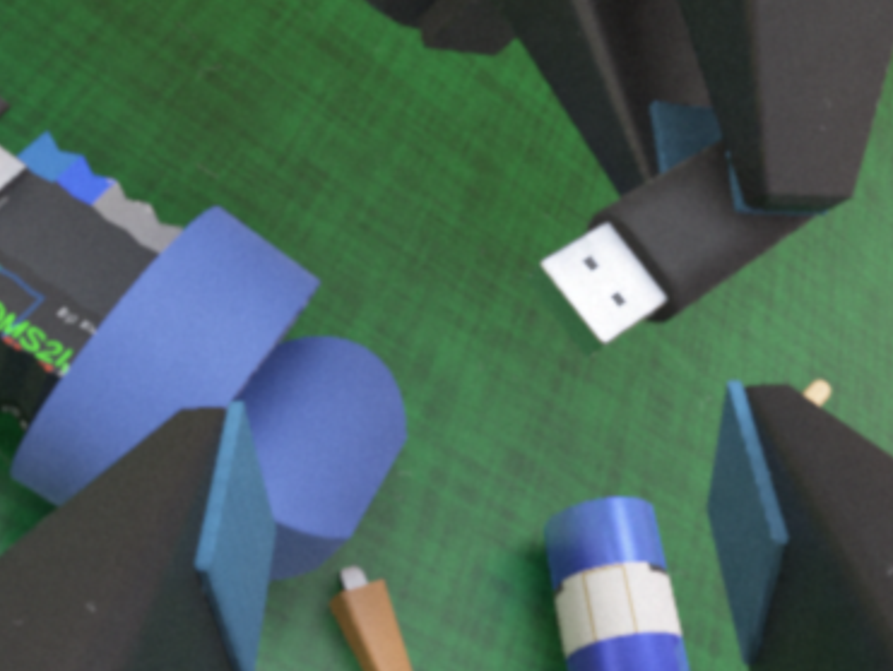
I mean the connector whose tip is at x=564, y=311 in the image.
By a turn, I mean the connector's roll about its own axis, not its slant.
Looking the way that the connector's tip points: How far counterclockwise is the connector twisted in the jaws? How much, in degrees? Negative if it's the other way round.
-16
